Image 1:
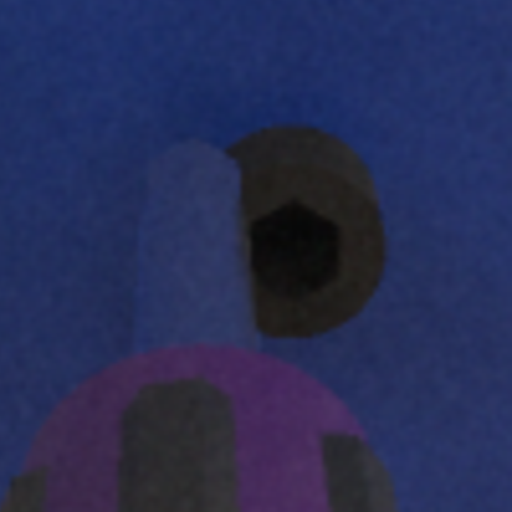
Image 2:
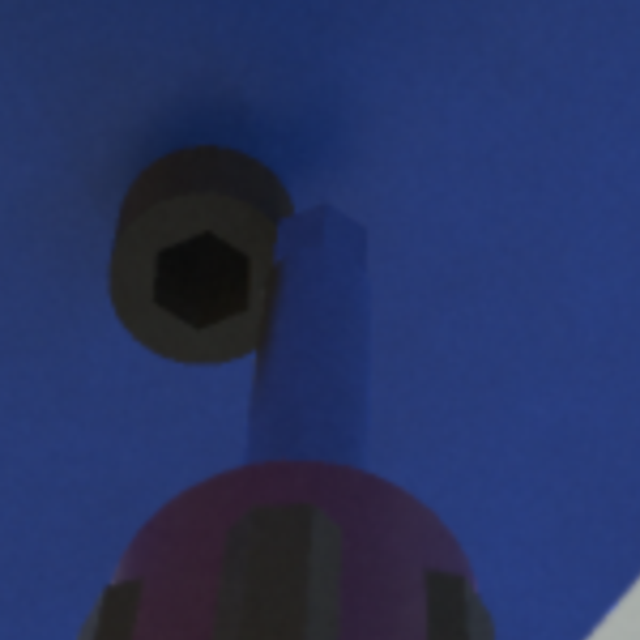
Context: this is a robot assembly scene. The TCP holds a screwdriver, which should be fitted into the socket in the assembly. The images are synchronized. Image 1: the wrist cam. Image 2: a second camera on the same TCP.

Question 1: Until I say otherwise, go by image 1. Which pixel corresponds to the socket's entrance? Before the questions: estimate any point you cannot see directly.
[292, 252]
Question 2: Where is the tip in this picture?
[193, 183]
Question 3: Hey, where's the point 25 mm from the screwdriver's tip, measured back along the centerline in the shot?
[195, 301]
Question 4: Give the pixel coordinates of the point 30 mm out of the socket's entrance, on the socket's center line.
[303, 393]
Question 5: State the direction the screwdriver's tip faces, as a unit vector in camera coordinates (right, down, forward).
[-0.08, -0.57, 0.82]
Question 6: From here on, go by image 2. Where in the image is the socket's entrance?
[203, 280]
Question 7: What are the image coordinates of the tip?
[320, 246]
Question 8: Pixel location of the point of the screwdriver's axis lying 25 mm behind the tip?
[311, 380]
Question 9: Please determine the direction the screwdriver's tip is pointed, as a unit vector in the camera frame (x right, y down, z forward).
[-0.07, -0.32, 0.94]
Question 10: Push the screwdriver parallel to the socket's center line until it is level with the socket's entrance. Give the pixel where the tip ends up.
[320, 244]
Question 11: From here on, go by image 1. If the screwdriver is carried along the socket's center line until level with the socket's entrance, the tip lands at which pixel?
[193, 182]
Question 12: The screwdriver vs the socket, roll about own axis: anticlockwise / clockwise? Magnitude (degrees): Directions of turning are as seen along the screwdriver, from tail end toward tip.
0.0 degrees
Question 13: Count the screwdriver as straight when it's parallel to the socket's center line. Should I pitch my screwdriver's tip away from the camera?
Yes.
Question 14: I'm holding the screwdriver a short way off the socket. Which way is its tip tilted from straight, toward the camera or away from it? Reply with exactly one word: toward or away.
toward
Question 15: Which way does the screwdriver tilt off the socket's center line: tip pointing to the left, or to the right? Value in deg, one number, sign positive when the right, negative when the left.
-1.2
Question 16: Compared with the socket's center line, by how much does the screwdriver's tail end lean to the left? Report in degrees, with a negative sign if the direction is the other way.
-1.2
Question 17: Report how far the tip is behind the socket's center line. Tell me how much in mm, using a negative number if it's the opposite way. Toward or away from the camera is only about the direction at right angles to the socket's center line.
-6.5
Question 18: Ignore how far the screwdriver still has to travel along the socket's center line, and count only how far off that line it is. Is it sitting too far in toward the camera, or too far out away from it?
Too far in toward the camera
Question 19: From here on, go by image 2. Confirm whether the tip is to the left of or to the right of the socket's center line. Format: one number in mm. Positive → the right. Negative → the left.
+9.9
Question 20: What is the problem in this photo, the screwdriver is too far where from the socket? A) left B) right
B
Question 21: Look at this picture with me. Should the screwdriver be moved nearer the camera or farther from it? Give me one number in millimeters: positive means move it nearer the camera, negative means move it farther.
-3.5 mm
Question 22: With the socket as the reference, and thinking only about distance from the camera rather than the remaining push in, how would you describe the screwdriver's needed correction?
Further from the camera
